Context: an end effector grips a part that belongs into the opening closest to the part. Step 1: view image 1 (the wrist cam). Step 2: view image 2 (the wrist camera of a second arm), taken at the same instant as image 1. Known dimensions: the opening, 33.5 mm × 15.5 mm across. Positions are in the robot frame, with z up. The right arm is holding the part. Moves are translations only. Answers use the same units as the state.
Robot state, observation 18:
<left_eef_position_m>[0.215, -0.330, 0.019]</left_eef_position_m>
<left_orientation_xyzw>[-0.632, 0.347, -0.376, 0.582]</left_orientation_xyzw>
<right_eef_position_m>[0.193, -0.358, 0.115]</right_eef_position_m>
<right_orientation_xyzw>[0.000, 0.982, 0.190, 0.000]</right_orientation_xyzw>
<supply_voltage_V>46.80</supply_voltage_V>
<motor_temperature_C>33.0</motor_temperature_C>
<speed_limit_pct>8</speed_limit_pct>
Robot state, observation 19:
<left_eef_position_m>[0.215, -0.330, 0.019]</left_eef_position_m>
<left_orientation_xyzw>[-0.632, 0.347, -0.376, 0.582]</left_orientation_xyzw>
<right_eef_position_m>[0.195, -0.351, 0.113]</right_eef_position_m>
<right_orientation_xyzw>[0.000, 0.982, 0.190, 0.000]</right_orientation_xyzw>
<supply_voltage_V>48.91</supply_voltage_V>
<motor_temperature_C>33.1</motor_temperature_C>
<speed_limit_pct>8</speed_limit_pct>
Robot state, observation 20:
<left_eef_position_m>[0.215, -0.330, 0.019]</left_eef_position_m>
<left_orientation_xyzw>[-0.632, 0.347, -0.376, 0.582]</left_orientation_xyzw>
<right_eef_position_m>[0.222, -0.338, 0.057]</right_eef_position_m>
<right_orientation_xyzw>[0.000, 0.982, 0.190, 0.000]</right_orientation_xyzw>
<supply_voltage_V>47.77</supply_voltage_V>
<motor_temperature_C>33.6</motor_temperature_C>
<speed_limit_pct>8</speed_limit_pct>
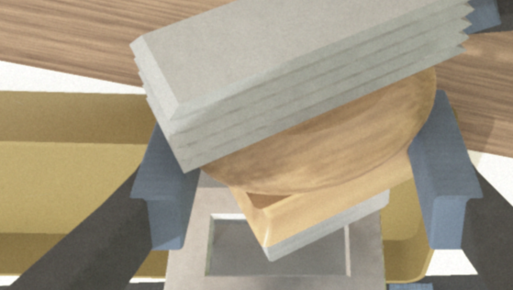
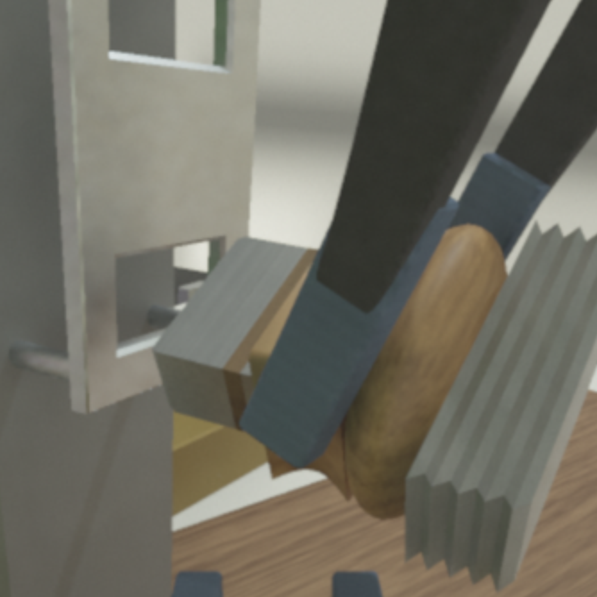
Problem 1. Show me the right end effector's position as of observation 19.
[0.195, -0.351, 0.113]
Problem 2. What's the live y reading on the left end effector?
-0.330
